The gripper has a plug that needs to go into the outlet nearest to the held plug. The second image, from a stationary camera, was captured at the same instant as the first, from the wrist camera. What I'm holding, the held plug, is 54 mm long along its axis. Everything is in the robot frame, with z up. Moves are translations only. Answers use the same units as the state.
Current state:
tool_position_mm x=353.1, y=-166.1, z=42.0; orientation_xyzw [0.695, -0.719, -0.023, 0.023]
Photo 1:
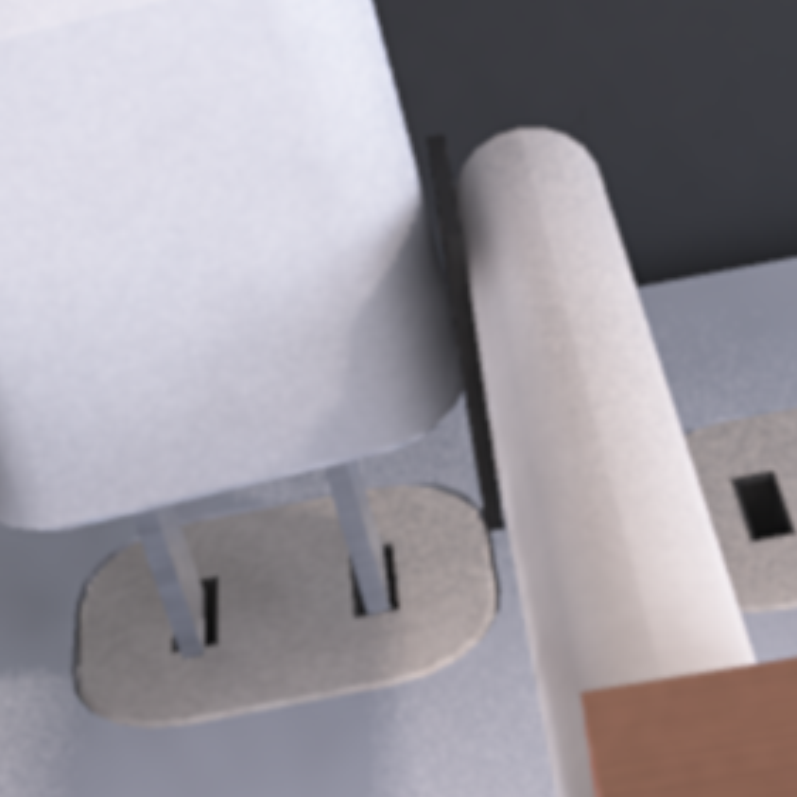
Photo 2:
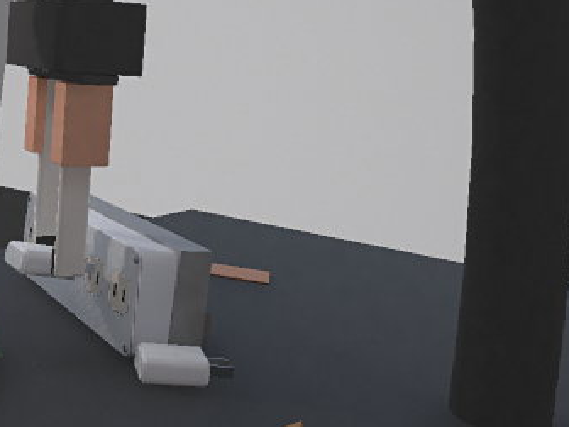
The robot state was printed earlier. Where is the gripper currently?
x=353.1, y=-166.1, z=42.0
